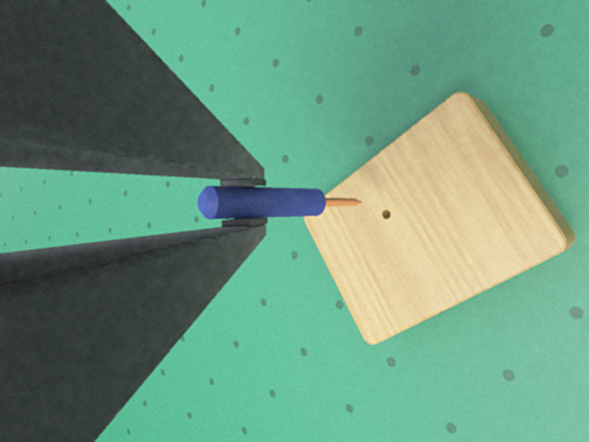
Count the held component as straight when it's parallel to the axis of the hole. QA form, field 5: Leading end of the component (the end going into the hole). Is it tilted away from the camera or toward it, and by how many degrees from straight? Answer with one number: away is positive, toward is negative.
-8°
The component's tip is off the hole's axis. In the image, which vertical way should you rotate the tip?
Up
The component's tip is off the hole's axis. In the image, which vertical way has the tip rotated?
Down
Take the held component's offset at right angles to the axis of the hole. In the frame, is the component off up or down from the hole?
up
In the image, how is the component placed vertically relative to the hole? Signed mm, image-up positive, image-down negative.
+5.6 mm
